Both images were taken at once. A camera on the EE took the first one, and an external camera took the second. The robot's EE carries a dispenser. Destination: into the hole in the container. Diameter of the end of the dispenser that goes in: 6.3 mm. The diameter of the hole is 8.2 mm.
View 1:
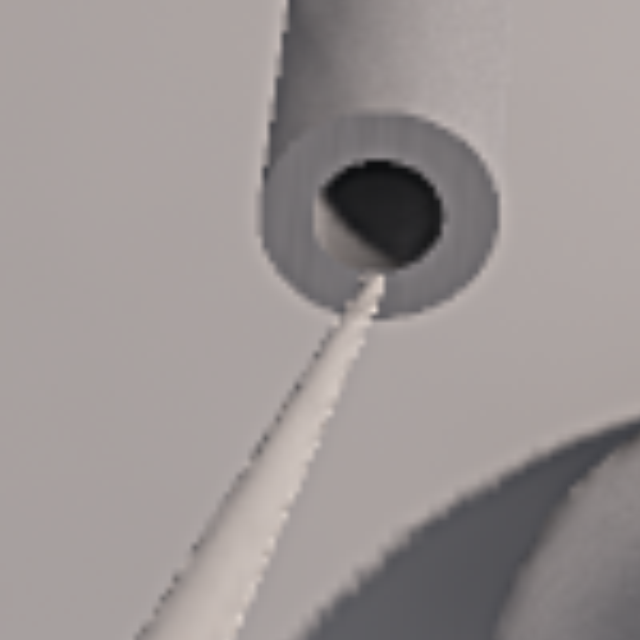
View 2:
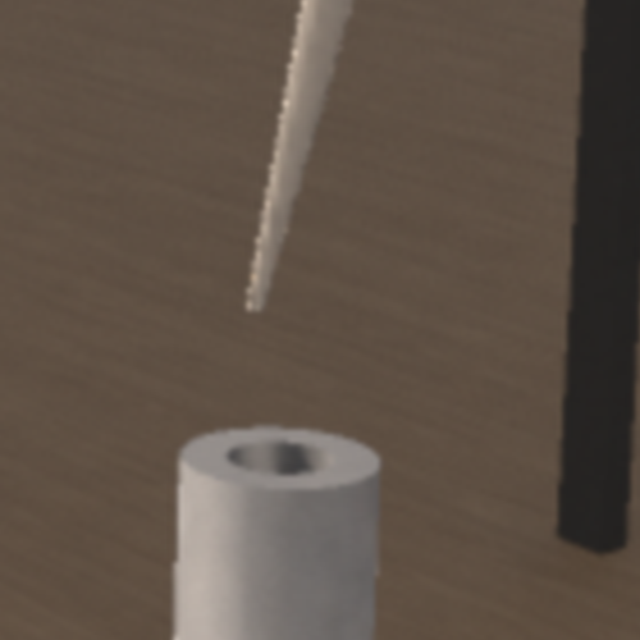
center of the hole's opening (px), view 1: [378, 217]
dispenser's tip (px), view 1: [374, 281]
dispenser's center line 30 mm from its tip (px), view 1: [222, 571]
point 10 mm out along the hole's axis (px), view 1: [369, 302]
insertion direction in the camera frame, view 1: [0.18, -0.67, 0.72]
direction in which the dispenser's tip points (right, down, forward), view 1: [0.40, -0.65, 0.65]
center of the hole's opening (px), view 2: [280, 457]
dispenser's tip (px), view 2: [255, 307]
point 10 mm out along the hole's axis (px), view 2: [284, 331]
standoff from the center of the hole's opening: 12 mm
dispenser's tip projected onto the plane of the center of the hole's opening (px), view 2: [250, 464]
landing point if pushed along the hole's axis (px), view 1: [384, 176]

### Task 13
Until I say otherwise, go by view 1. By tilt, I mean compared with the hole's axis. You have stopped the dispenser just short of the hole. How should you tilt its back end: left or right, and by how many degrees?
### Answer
Right, 13°

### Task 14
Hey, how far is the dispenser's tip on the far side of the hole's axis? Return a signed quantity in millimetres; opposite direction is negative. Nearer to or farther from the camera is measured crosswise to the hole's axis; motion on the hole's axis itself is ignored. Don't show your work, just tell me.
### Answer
-3

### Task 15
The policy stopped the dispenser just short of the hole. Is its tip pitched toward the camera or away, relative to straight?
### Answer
Its tip is pitched toward the camera.

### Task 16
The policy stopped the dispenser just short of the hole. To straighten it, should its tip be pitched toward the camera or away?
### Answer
Its tip should be pitched away from the camera.
